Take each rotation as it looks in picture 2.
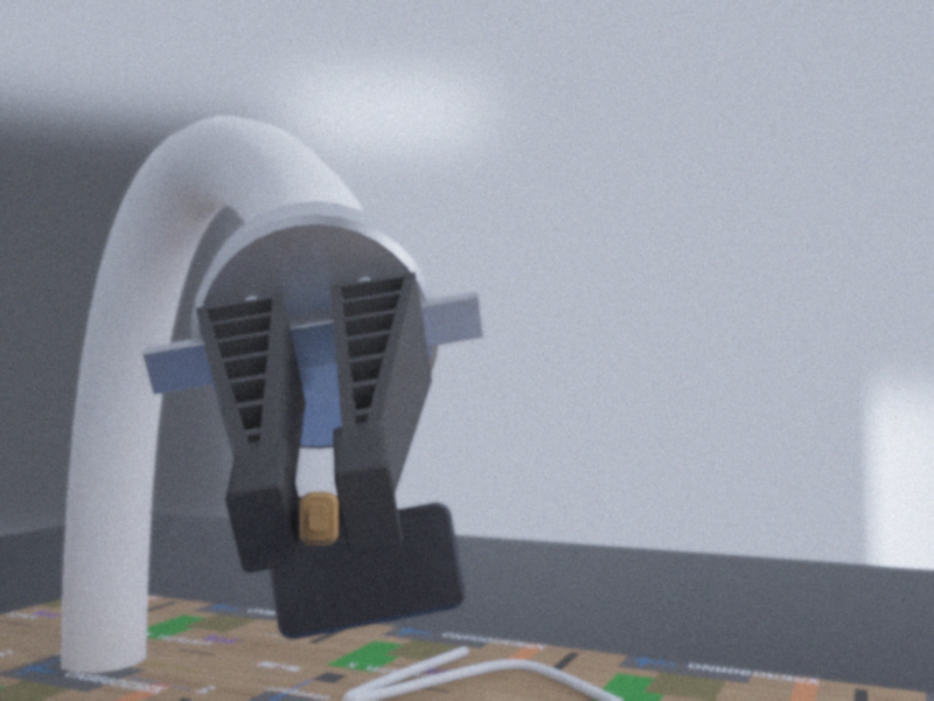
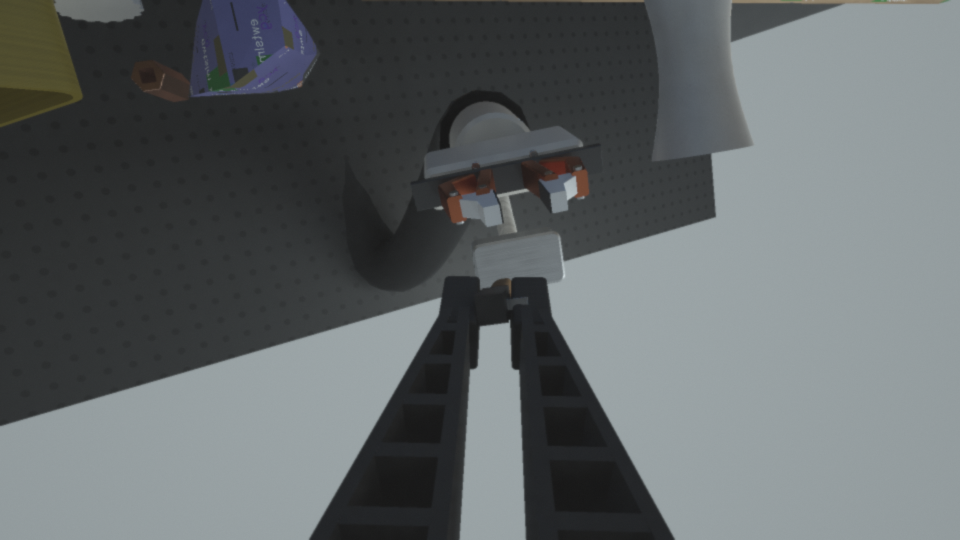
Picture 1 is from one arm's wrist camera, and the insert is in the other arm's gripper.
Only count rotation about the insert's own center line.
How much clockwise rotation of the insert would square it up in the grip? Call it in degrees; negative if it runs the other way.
9
